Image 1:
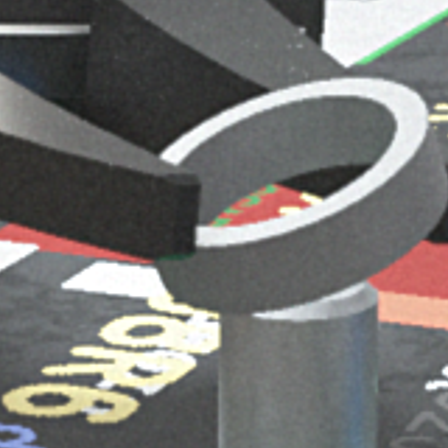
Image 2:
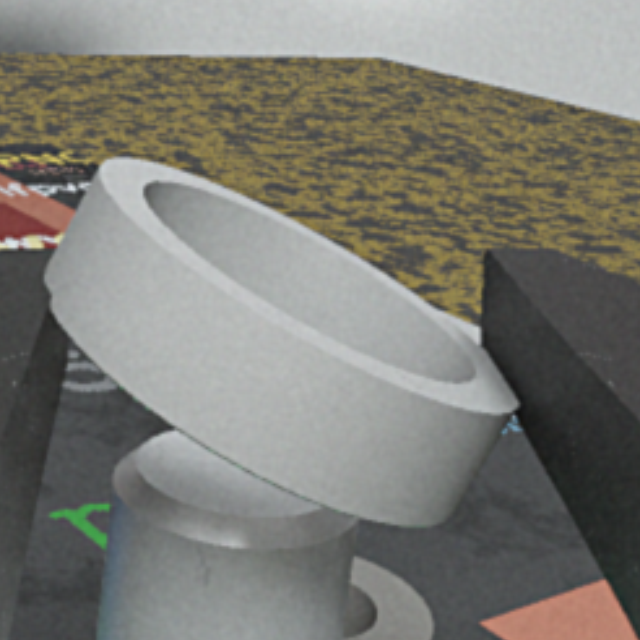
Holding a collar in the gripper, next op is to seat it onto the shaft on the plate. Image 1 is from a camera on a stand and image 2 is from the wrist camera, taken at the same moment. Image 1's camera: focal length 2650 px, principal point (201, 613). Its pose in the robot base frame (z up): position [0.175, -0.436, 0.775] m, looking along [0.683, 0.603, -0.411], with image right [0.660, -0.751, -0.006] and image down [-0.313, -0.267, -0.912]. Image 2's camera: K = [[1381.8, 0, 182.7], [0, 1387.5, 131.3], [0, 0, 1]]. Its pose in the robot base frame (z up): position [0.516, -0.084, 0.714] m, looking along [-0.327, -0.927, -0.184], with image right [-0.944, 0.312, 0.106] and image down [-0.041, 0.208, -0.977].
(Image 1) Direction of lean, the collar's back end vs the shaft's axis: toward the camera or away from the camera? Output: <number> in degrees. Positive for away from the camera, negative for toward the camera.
-12
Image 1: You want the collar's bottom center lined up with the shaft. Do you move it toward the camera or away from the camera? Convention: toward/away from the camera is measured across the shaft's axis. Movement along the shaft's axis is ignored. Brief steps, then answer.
Image 1: bottom at (303, 229), shaft at (298, 281)
Image 2: bottom at (249, 382), shaft at (238, 468)
Let g be the gap along the axis, d the offset away from image 1's camera, and s the offset to the right in image 1
s ≈ 0.6 mm
In image 1 it looks 7.6 mm out along the axis: 0.96 g + 0.29 d = 7.6
In image 2 it looks 8.1 mm out along the axis: 0.91 g - 0.36 d + 0.19 s = 8.1
Solving: g = 8.3 mm, d = -1.2 mm
=> away
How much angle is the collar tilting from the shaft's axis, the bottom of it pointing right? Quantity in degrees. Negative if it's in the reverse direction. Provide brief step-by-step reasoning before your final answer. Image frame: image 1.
Bottom at (303, 229)
10 mm back along its center line: (282, 170)
If it were straight, that would be at (304, 161)
The difference has a component of 21.6 px left
At about 6.96 px/mm, that's 21.6 / 6.96 = 3.1 mm
Its back end leans asin(3.1 / 10) = 18° that way, so its bottom points right
=> 18
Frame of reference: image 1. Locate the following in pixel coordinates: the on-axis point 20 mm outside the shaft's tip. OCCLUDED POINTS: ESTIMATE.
(299, 148)
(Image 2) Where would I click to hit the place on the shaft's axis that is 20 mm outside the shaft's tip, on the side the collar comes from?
(263, 267)
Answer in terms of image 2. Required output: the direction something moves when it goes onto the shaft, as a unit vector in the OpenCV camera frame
[-0.11, 0.98, 0.18]
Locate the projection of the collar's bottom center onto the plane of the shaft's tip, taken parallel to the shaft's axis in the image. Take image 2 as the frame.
(239, 463)
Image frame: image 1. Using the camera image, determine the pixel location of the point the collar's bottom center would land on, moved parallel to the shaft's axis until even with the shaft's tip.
(302, 284)
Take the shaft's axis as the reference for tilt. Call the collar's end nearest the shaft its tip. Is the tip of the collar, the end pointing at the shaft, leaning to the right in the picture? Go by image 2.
No
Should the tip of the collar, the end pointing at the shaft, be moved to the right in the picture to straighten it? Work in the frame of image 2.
Yes
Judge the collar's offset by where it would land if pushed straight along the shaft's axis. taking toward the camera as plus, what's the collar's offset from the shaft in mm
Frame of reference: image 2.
-1.3 mm
